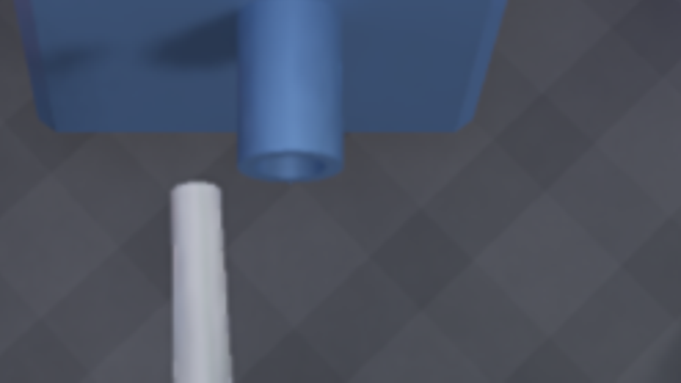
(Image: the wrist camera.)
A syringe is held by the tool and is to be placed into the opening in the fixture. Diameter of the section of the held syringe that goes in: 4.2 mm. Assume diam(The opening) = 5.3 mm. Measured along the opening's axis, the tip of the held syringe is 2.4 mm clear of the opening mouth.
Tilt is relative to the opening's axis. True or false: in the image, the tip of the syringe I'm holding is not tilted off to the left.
False
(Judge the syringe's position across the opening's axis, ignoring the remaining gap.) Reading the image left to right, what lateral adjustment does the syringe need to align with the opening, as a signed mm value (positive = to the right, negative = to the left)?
+6.9 mm
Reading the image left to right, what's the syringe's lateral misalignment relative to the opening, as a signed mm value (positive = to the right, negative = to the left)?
-6.9 mm
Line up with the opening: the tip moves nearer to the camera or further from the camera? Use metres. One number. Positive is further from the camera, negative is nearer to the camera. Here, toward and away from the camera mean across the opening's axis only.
0.0021
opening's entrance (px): [290, 166]
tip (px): [195, 190]
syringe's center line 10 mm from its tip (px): [200, 328]
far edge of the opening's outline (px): [290, 177]
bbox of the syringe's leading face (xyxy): [172, 183, 218, 198]
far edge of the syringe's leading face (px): [196, 198]
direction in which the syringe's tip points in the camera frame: [-0.04, -0.87, 0.50]
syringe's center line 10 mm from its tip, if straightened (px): [194, 329]
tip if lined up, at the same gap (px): [291, 199]
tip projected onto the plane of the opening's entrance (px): [195, 158]
